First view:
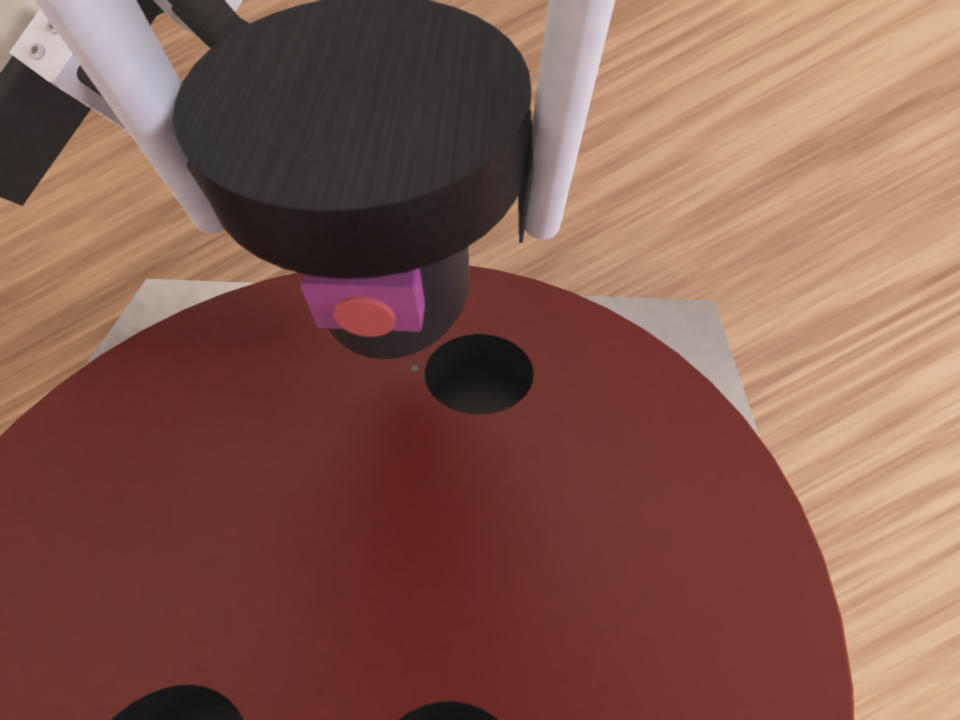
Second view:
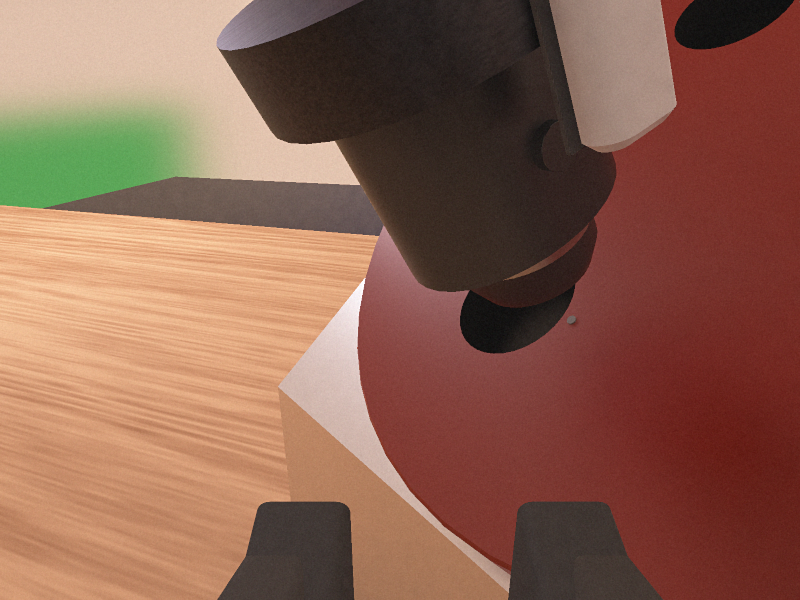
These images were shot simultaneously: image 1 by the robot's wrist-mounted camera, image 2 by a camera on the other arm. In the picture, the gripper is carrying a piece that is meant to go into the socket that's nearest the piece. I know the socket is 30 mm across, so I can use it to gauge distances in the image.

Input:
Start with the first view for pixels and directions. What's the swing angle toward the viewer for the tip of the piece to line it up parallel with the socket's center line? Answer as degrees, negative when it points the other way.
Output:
11

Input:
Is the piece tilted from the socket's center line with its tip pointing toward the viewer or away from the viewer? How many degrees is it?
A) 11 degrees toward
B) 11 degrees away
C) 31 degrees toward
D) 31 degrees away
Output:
B

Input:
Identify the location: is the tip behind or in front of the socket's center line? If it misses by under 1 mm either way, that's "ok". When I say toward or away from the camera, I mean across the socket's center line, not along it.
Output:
Behind

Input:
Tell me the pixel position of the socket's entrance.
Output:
(479, 371)

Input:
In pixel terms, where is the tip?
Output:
(402, 315)

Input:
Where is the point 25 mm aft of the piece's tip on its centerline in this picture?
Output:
(388, 247)

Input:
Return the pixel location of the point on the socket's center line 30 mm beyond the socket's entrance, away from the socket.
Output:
(479, 286)

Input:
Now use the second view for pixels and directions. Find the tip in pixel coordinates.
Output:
(535, 267)

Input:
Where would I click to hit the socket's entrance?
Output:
(515, 298)

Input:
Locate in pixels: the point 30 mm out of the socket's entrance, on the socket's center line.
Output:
(445, 215)

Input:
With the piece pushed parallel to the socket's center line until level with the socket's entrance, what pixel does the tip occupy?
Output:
(577, 323)

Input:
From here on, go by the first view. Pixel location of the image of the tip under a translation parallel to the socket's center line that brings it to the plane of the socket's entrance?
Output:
(408, 368)

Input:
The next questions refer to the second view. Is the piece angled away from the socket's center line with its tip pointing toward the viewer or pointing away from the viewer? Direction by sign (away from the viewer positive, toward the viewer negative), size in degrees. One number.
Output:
-4

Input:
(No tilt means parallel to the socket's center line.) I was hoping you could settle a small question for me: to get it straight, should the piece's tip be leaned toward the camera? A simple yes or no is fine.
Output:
No
